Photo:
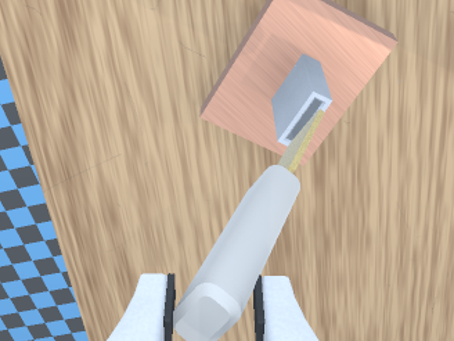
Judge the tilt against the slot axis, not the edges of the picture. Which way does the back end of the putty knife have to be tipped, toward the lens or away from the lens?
Away from the lens

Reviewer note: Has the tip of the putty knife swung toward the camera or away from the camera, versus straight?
The tip has swung 12° away from the camera.

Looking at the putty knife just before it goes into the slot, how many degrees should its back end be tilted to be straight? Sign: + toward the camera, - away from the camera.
-12°

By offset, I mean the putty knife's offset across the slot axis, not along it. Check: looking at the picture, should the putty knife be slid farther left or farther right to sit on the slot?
Farther left

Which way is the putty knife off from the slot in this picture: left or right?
right

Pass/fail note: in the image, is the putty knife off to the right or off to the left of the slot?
Off to the right

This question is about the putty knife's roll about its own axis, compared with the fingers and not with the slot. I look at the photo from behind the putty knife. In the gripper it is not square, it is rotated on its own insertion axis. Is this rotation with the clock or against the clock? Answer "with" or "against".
with

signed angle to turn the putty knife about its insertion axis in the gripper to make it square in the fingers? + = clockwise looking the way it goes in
-33°

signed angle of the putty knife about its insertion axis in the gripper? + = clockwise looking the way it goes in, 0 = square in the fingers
+33°

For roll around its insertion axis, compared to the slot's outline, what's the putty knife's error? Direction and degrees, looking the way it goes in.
Clockwise 4°

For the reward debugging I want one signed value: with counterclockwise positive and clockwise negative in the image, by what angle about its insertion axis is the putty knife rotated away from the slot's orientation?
-4°

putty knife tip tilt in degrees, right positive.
18

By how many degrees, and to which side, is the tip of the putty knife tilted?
18° to the right

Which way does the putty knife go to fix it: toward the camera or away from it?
Away from the camera, 5.9 mm.

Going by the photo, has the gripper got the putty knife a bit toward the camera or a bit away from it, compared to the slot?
A bit toward the camera, 5.9 mm.
